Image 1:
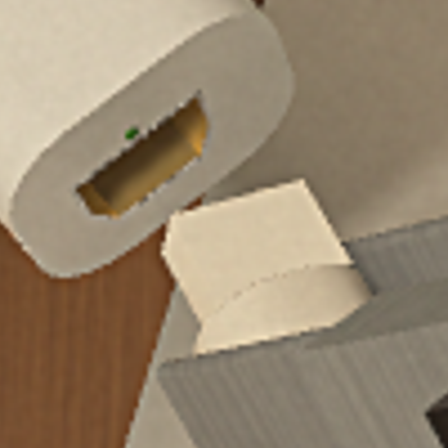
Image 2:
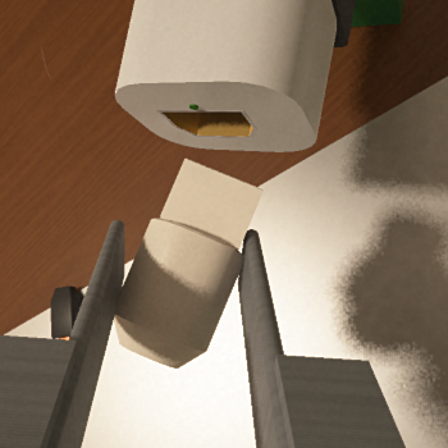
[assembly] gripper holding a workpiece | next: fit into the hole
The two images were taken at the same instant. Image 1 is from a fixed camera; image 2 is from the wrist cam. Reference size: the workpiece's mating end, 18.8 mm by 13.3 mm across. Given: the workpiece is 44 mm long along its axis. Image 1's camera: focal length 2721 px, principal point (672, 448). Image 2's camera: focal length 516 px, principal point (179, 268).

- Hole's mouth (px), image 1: (148, 164)
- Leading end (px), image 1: (228, 227)
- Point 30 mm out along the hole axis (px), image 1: (291, 328)
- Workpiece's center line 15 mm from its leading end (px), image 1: (279, 317)
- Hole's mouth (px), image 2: (211, 124)
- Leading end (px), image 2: (222, 180)
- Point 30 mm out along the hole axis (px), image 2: (185, 253)
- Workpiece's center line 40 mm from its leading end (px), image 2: (155, 340)
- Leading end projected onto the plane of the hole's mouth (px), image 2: (231, 134)
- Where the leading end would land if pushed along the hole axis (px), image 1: (175, 167)

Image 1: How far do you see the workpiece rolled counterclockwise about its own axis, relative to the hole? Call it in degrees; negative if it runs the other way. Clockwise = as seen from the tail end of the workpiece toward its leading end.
-25

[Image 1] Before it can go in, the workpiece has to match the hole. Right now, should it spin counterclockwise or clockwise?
counterclockwise

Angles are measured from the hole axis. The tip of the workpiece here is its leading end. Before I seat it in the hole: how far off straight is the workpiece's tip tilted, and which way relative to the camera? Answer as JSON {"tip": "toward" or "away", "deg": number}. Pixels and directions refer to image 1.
{"tip": "away", "deg": 6}

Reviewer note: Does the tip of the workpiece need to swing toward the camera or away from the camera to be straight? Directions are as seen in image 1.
The tip needs to swing 6° toward the camera.

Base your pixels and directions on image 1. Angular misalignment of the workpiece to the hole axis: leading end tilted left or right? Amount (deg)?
Right, 10 degrees

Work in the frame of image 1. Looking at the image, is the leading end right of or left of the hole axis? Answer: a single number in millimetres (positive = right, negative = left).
2

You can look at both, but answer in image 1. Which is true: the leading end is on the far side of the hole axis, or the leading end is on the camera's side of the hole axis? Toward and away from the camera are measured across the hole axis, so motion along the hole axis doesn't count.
Far side

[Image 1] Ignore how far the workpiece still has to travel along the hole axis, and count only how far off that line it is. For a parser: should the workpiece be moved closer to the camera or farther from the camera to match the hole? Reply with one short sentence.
It should be moved closer to the camera.
